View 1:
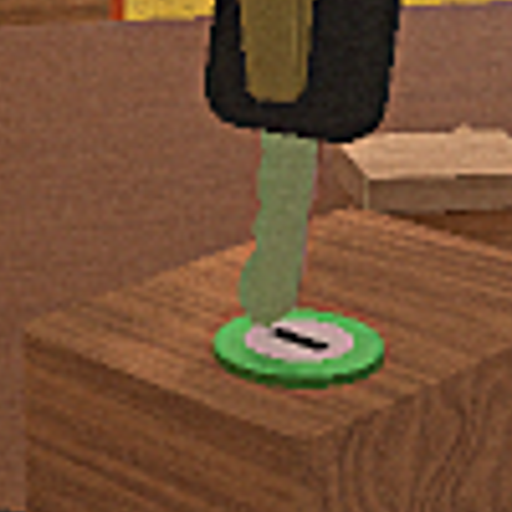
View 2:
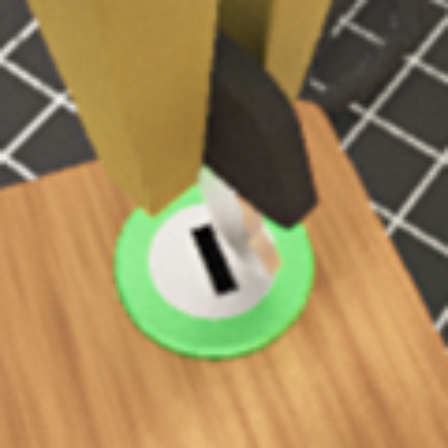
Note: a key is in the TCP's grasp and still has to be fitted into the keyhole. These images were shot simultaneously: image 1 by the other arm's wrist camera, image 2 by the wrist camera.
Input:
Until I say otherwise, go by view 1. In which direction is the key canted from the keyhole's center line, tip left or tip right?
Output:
Left

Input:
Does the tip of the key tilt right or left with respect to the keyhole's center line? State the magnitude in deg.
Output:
Left, 6°

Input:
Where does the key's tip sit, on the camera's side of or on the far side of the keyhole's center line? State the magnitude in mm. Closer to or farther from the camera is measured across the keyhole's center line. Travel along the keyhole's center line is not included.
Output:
Camera's side, 0.9 mm

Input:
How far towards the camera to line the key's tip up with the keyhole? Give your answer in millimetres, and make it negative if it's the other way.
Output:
-0.9

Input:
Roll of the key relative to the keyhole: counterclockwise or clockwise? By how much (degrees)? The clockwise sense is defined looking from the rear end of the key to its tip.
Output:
Counterclockwise, 23°

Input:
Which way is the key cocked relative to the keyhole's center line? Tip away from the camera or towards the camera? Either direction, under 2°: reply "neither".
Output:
Towards

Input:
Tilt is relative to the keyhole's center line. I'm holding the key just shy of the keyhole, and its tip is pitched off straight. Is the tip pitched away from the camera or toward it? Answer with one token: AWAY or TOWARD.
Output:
TOWARD

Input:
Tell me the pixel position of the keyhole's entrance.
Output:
(298,339)

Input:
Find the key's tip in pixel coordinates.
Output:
(262,324)

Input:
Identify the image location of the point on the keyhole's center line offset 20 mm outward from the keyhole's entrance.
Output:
(302,195)

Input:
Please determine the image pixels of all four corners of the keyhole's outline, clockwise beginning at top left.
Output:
(265,333), (279,327), (332,346), (318,352)

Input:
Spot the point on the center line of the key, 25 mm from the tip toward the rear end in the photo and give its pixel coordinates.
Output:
(288,136)

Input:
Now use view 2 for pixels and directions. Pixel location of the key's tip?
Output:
(256,261)

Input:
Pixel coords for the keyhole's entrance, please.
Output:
(213,259)

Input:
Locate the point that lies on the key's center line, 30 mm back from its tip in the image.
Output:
(208,132)

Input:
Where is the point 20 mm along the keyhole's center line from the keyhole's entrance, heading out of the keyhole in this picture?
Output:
(215,163)

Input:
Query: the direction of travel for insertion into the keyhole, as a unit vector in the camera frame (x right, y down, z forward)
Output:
[-0.01, 0.59, 0.81]

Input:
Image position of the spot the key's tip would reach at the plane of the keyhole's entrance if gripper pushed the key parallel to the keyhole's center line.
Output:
(255,271)

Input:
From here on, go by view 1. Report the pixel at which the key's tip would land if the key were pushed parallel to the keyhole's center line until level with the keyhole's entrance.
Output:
(262,341)
